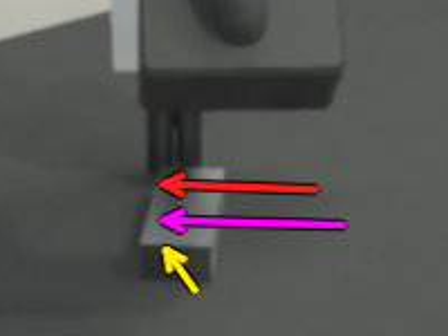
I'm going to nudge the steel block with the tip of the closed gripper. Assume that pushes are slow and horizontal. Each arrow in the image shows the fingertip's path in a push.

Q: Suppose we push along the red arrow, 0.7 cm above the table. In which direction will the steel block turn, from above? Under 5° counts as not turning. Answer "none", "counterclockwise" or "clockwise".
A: counterclockwise
